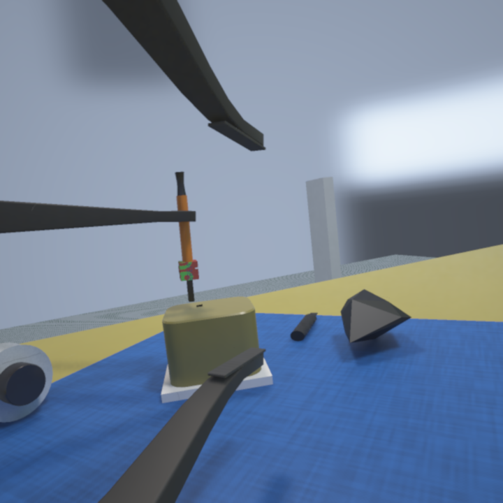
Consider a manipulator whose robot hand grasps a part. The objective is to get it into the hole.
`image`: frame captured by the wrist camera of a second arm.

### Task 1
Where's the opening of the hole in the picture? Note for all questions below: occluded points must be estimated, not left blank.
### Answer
(199, 305)
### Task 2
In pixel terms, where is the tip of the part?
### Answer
(191, 301)
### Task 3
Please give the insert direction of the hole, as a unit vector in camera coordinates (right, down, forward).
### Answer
[0.11, 0.99, 0.10]
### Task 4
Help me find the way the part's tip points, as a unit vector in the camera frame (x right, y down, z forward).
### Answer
[0.08, 0.99, 0.09]
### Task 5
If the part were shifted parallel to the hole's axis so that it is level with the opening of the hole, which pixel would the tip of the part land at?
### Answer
(192, 308)
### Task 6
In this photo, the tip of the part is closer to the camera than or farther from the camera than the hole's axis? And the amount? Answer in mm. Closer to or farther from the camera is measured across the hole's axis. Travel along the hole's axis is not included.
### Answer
Unclear from this view: probably between 13.0 mm closer and 2.0 mm closer. I'd look again from closer, or from another side.
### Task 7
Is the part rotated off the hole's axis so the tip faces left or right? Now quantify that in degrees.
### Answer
2 degrees left
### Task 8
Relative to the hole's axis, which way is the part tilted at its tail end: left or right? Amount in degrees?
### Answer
2 degrees right
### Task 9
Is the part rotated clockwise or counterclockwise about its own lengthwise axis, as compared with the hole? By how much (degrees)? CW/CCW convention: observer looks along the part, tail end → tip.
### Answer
Hard to tell from this view: somewhere between 6 degrees clockwise and 44 degrees counterclockwise. A closer look or another angle would help.
